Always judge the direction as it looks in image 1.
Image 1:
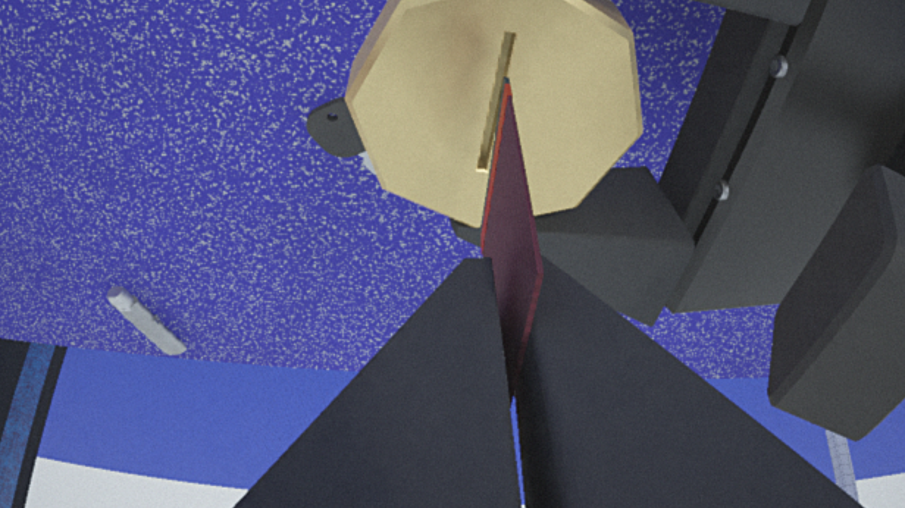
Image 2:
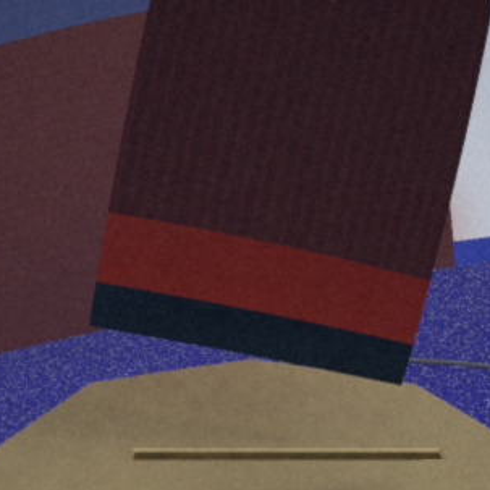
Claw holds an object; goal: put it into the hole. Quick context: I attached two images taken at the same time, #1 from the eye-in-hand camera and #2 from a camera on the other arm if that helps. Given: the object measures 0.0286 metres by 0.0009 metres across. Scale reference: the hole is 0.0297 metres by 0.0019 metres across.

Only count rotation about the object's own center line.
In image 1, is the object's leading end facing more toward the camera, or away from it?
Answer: Away
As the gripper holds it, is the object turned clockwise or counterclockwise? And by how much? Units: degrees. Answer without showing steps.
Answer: 8 degrees clockwise
